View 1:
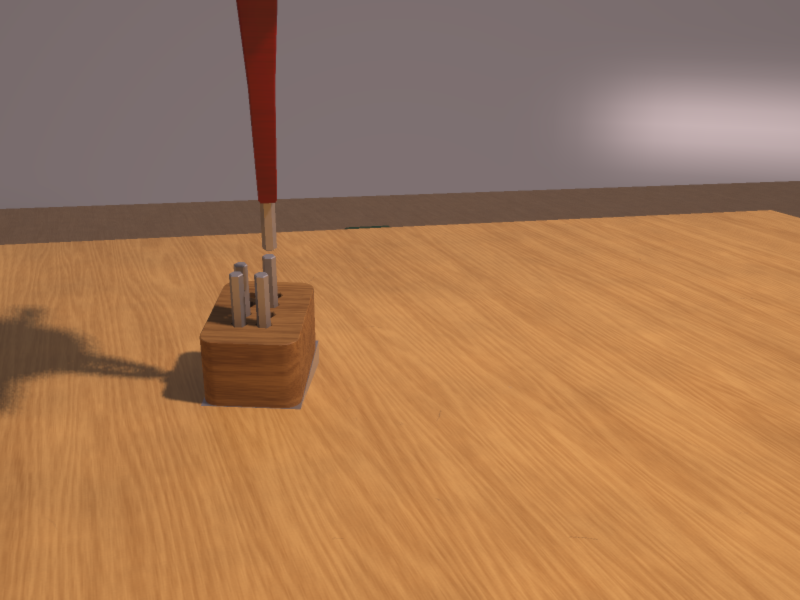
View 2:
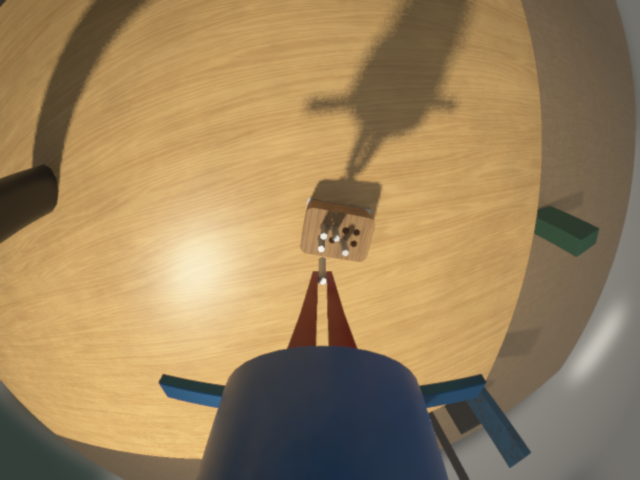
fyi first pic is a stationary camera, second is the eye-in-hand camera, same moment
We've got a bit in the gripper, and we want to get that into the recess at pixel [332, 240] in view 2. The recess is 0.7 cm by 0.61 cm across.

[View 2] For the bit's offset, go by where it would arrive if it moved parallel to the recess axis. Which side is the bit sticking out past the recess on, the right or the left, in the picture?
left
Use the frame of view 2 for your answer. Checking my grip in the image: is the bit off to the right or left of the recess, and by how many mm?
Left, 9.4 mm
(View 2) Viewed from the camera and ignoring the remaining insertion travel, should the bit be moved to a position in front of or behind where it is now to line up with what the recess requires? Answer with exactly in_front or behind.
in_front
